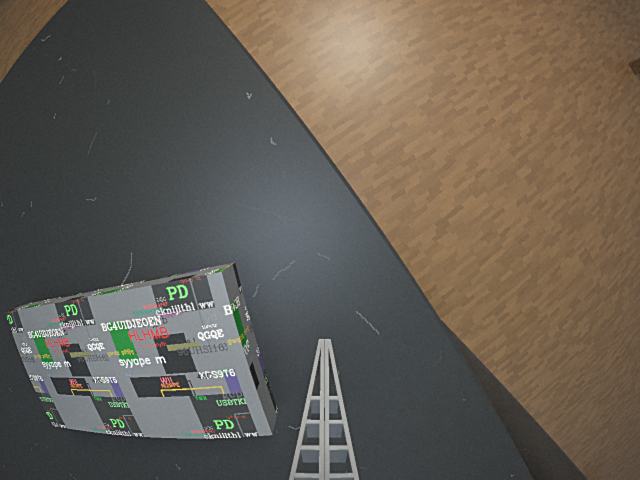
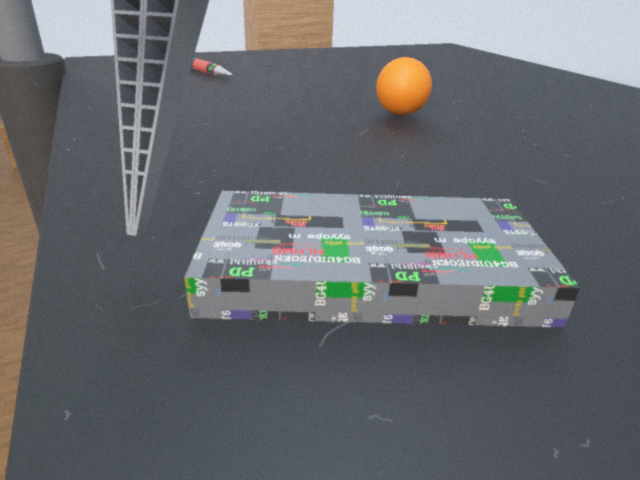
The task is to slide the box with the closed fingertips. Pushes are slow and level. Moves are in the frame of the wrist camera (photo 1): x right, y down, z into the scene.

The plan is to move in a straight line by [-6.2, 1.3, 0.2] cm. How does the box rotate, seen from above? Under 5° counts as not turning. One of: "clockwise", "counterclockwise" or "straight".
straight
